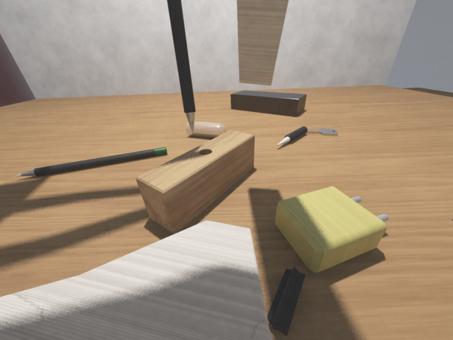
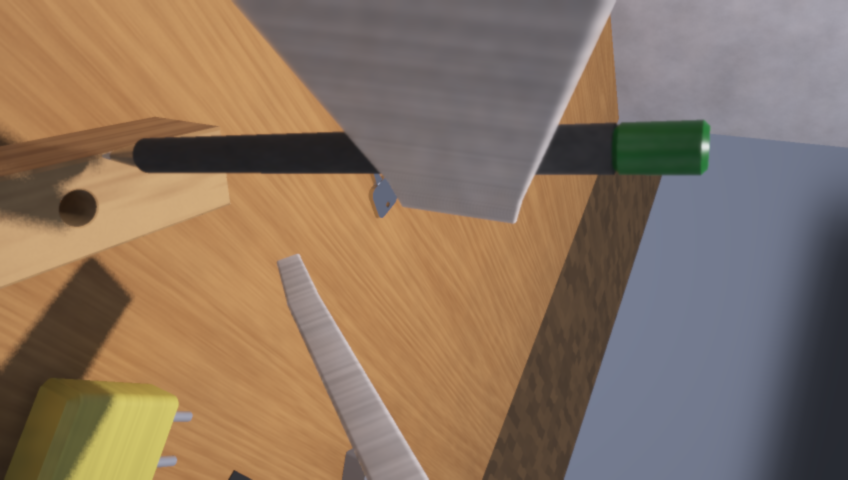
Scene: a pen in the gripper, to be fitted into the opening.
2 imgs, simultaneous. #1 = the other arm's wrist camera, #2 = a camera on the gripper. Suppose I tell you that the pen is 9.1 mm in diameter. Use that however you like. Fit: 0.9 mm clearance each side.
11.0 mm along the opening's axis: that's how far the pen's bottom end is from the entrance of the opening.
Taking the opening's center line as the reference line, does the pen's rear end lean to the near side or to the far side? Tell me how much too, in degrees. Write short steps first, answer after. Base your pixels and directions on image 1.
If it were straight, the pen would be seen about 71° from end-on
It's seen about 80° from end-on
Its rear end leans 80 - 71 = 9° to the far side, so its leading end points to the near side
Answer: Far side, 9°
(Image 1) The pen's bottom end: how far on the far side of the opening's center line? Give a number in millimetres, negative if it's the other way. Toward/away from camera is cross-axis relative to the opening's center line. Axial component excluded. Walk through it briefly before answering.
Image 1: leading end at [193, 133], opening at [205, 151]
Image 2: leading end at [103, 156], opening at [79, 208]
Let g be the gap along the axis, d the offset away from image 1's camera, and s the offset to the right in image 1
s ≈ -8.1 mm
In image 1 it looks 15.9 mm out along the axis: 0.91 g + 0.42 d + 0.01 s = 15.9
In image 2 it looks -15.4 mm across the axis (down is positive): -0.98 d + 0.18 s = -15.4
Solving: g = 11.0 mm, d = 14.2 mm
Answer: 14.2
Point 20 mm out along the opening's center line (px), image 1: [202, 127]
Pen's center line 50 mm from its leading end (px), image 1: [183, 65]
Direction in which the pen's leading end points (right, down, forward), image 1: [0.07, 0.92, 0.38]
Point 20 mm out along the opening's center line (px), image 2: [122, 221]
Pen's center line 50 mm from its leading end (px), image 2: [244, 154]
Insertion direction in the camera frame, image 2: [-0.86, -0.19, 0.48]
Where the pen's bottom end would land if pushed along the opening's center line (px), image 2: [80, 151]
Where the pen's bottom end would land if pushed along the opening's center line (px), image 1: [194, 145]
